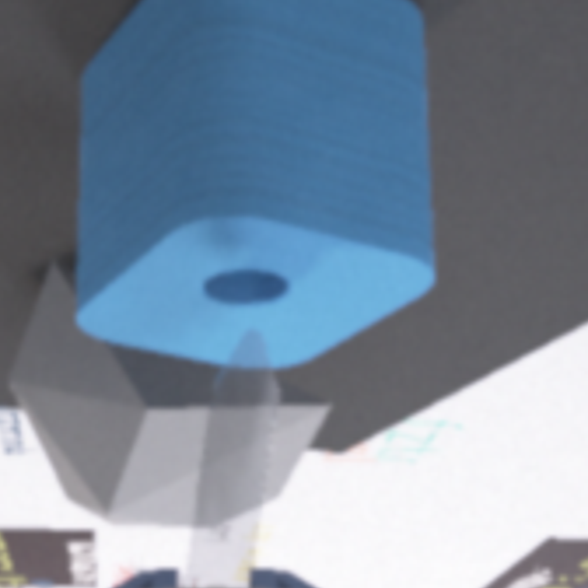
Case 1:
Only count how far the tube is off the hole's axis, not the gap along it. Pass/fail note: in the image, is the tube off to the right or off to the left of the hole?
Off to the right
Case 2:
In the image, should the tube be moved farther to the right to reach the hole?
No
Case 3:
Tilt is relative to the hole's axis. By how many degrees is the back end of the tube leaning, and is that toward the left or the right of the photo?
8.7°, toward the left.
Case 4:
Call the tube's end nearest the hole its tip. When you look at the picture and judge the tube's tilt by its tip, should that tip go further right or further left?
The tip should go further left.
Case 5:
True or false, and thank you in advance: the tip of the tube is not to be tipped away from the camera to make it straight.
False
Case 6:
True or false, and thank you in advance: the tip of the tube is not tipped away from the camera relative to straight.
True
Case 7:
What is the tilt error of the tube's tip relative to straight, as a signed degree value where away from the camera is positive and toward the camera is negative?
-6.5°
